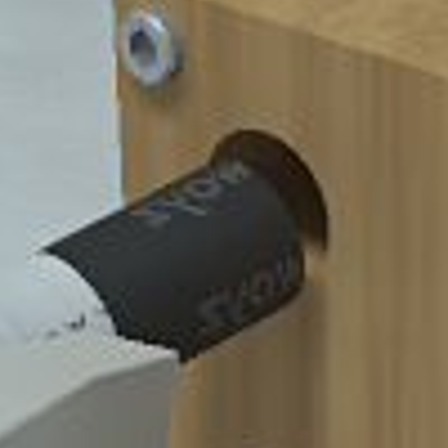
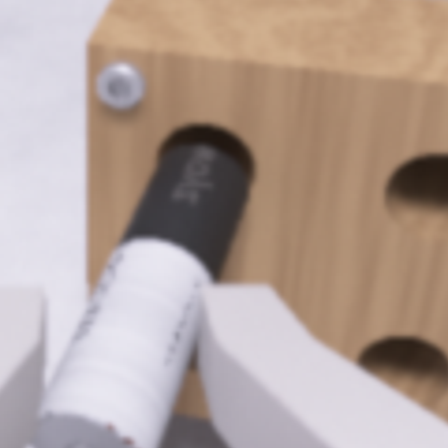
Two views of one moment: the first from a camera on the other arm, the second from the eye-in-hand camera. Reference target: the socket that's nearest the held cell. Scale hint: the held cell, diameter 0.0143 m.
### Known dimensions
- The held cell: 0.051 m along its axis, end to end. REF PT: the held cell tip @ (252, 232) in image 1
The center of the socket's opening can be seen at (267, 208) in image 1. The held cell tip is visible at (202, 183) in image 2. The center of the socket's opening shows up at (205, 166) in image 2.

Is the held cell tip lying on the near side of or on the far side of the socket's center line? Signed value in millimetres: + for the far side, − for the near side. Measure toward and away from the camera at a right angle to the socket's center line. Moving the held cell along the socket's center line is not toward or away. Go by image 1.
1

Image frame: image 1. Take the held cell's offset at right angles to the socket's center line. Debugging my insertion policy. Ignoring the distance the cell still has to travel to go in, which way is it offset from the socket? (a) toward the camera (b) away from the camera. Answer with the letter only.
b

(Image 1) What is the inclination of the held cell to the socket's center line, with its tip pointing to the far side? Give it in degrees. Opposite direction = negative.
-8

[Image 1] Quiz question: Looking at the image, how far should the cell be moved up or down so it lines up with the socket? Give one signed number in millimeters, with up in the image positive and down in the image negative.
+1 mm

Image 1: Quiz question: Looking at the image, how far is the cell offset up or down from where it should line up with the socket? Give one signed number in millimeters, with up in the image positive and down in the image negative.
-1 mm
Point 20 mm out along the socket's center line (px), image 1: (108, 285)
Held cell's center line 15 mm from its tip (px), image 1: (123, 301)
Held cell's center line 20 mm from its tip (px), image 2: (162, 276)
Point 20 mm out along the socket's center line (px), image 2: (180, 247)
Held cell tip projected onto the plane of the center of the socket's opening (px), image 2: (204, 176)
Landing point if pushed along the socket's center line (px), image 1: (267, 225)

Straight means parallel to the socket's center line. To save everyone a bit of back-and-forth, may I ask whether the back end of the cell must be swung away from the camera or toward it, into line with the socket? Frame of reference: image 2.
Toward
